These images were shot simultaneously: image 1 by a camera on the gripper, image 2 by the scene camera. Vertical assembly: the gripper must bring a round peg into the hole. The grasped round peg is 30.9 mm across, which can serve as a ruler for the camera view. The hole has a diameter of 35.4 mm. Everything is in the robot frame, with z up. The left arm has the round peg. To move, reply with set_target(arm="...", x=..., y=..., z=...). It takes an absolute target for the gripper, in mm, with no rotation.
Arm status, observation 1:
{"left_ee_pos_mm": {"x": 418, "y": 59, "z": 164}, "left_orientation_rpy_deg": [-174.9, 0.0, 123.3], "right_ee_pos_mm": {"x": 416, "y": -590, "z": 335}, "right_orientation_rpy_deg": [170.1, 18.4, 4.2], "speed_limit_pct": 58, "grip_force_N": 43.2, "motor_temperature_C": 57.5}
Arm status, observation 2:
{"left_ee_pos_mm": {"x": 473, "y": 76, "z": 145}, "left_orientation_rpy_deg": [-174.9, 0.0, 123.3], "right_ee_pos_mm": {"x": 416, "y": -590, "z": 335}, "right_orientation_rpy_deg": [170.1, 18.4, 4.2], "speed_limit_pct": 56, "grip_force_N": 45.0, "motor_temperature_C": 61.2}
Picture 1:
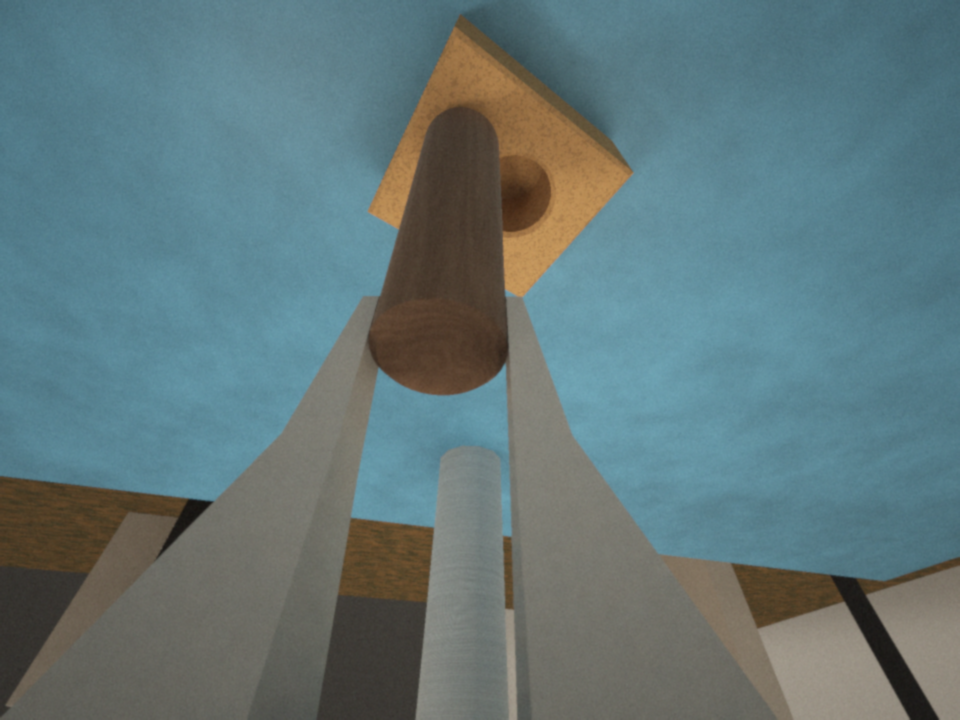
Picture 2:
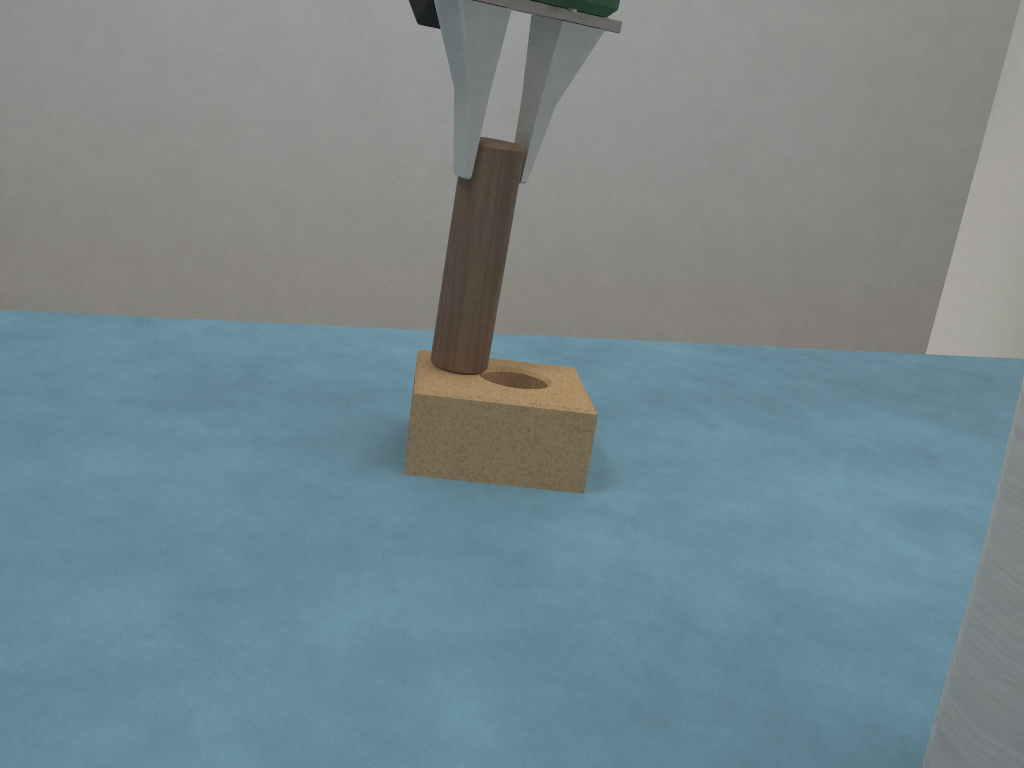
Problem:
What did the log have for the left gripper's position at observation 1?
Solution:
{"x": 418, "y": 59, "z": 164}
